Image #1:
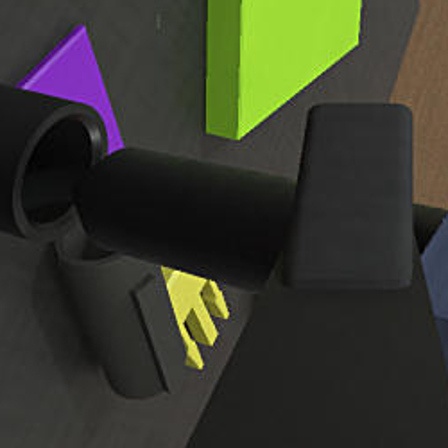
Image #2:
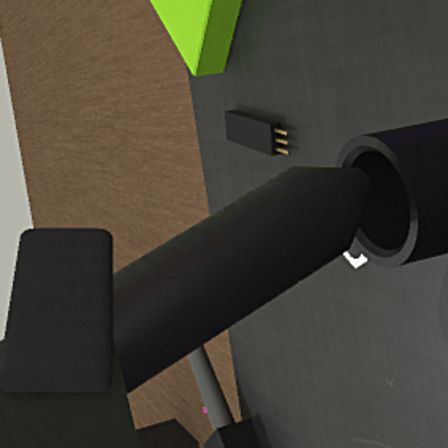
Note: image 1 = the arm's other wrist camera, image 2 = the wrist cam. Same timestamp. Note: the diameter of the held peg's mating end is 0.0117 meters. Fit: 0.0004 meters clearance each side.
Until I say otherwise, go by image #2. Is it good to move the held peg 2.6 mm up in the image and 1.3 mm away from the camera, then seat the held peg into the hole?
No. That move goes the wrong way. Swing the held peg's rear end 17.5 deg up in the image, pivoting on its tip. Shift the held peg 2.6 mm down in the image and 1.3 mm away from the camera. Then slide it straight in.
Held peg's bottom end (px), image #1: [84, 188]
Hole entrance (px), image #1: [63, 172]
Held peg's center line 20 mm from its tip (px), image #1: [205, 218]
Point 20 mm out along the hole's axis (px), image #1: [215, 212]
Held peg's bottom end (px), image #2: [362, 181]
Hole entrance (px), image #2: [372, 201]
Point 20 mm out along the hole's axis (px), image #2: [223, 234]
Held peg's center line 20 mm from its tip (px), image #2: [228, 264]
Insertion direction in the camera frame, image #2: [0.95, -0.18, 0.27]
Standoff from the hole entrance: 1.5 mm
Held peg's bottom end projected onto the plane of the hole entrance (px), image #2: [373, 179]
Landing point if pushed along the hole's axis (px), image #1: [73, 185]
